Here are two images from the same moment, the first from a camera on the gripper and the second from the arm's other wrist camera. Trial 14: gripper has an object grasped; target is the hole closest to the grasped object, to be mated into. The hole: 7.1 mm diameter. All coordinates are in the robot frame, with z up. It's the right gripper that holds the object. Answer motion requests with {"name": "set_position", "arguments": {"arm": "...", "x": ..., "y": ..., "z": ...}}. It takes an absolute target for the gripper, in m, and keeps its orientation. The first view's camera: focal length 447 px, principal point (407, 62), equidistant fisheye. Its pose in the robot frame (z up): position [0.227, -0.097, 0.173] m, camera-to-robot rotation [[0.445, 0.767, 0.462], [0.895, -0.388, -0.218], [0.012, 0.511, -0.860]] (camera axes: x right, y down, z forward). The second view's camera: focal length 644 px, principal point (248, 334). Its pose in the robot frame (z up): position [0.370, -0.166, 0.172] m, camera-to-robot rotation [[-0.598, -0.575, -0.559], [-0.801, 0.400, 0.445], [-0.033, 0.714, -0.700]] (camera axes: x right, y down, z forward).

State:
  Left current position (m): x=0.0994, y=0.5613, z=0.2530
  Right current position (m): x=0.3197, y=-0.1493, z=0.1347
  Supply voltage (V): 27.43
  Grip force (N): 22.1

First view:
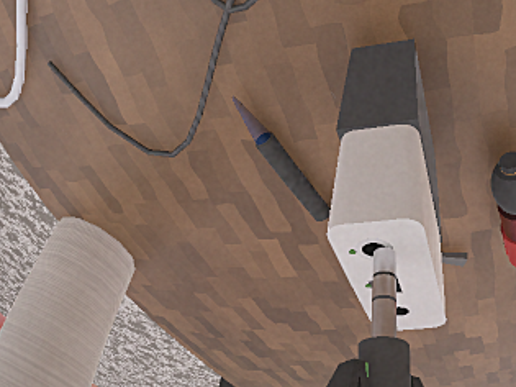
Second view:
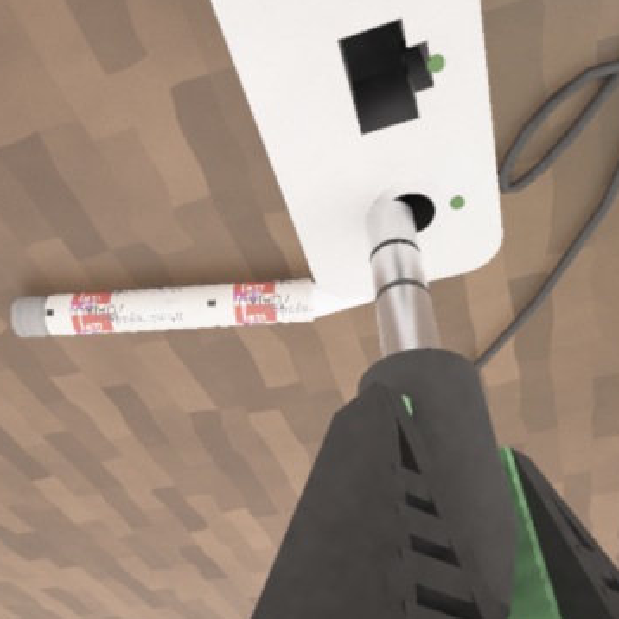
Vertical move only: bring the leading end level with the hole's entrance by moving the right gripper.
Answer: {"name": "set_position", "arguments": {"arm": "right", "x": 0.3197, "y": -0.1493, "z": 0.1345}}
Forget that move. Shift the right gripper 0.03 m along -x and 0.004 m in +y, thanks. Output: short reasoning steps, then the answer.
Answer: Now at x=0.3197, y=-0.1493, z=0.1347
Move by x=-0.0300, y=0.0040, z=0.0000
x: 0.3197 - 0.0300 = 0.2897
y: -0.1493 + 0.0040 = -0.1453
z: 0.1347 + 0.0000 = 0.1347
Answer: {"name": "set_position", "arguments": {"arm": "right", "x": 0.2897, "y": -0.1453, "z": 0.1347}}
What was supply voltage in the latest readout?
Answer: 27.43 V
